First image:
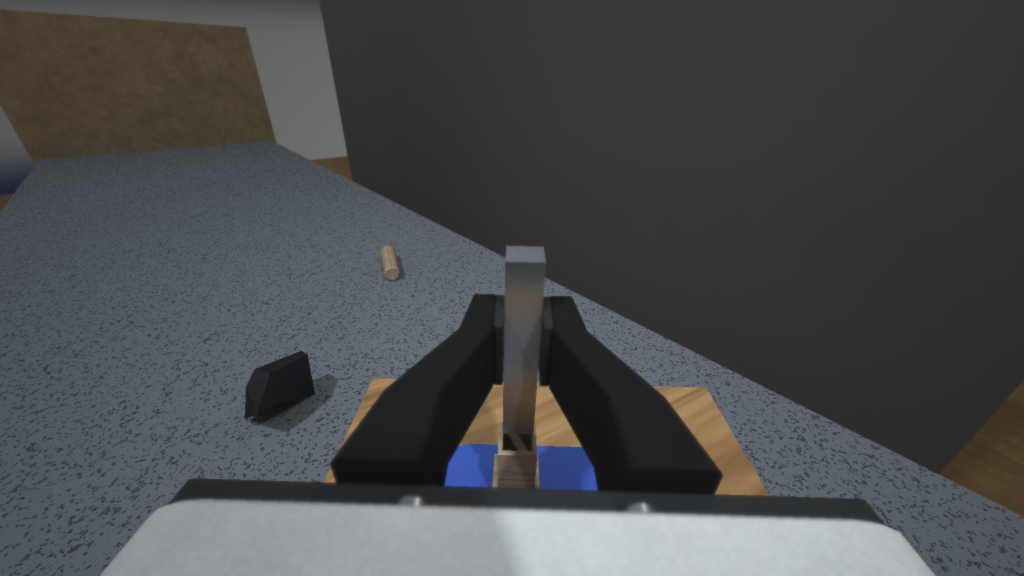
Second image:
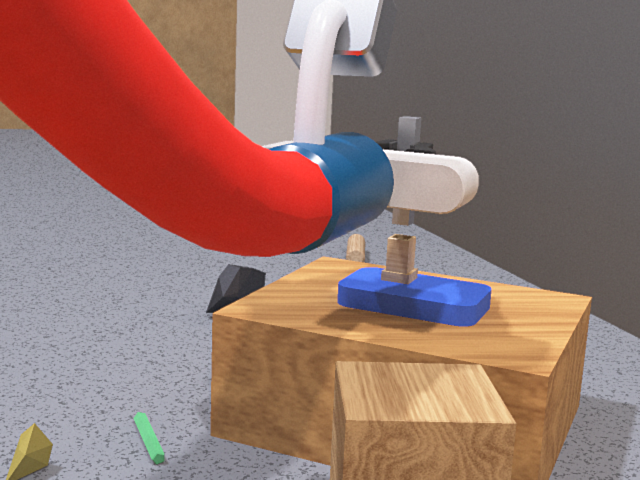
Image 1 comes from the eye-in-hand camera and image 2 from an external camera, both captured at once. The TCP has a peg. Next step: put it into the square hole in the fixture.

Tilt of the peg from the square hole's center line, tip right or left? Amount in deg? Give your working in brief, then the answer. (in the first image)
Tip at x=518, y=421
50 mm back along its center line: x=523, y=297
If it were straight, that would be at x=523, y=297
The difference has a component of 0.4 px right
At about 3.54 px/mm, that's 0.4 / 3.54 = 0.1 mm
Its rear end leans asin(0.1 / 50) = 0° that way
Final answer: 0 degrees
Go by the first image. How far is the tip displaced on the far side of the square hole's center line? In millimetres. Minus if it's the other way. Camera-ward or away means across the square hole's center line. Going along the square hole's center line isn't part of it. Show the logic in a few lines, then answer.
The first image: tip at x=518, y=421, square hole at x=517, y=438
The second image: tip at x=402, y=223, square hole at x=402, y=237
Let g be the gap along the axis, d the offset away from the first image's camera, and s the offset to the right in the first image
s ≈ 0.0 mm
In the first image it looks 5.4 mm out along the axis: 0.63 g + 0.77 d = 5.4
In the second image it looks 8.2 mm out along the axis: 0.98 g + 0.21 d - 0.07 s = 8.2
Solving: g = 8.3 mm, d = 0.2 mm
Final answer: 0.2
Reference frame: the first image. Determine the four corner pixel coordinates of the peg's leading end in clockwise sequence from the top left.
x=503, y=409, x=532, y=410, x=533, y=434, x=502, y=433
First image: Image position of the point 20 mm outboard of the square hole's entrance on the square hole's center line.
x=519, y=397
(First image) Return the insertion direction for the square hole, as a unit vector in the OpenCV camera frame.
[-0.02, 0.87, 0.49]
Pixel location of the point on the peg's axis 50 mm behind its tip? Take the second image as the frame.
x=408, y=140
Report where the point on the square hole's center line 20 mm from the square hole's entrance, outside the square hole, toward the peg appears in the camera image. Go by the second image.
x=404, y=204
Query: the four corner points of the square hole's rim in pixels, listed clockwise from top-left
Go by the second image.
x=390, y=237, x=396, y=234, x=413, y=236, x=407, y=239
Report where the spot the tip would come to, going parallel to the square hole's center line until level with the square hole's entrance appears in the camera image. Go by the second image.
x=402, y=237
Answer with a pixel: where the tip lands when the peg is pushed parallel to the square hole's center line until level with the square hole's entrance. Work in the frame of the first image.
x=517, y=438
